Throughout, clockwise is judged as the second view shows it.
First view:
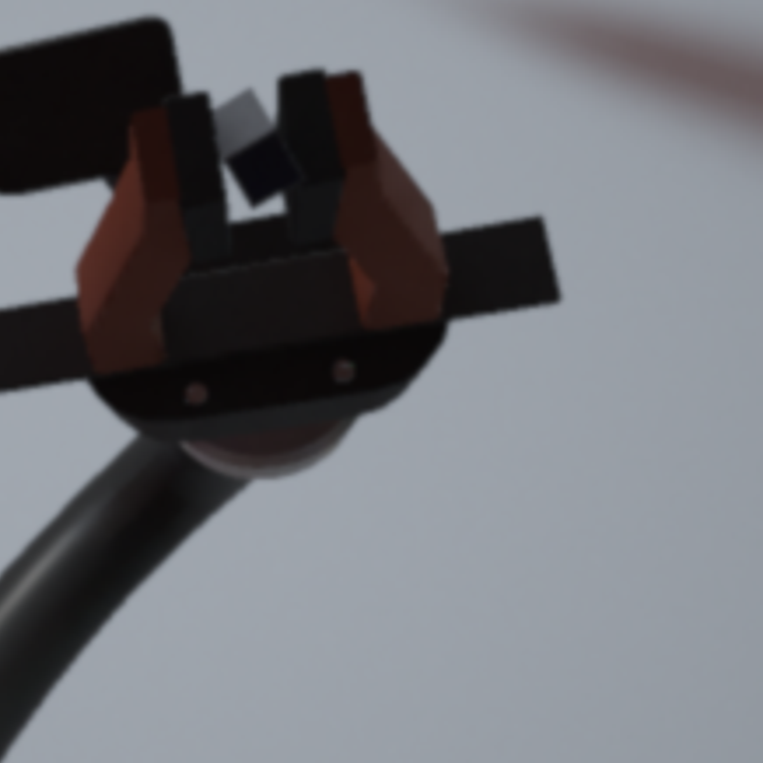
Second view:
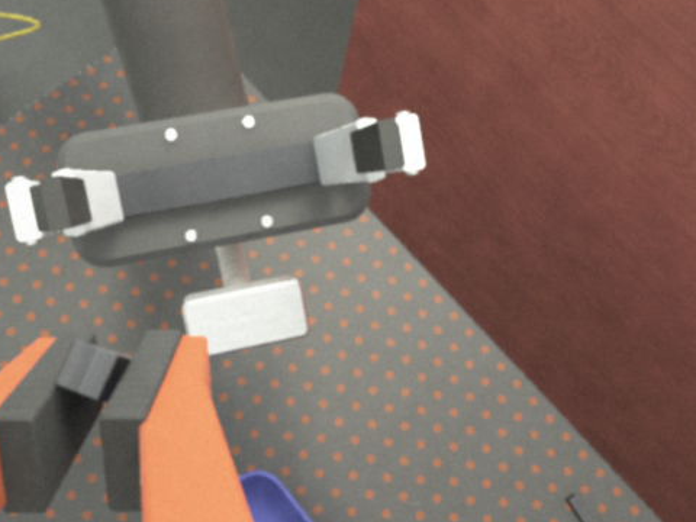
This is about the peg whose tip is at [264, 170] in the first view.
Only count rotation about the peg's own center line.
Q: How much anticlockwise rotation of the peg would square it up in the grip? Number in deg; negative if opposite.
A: 21
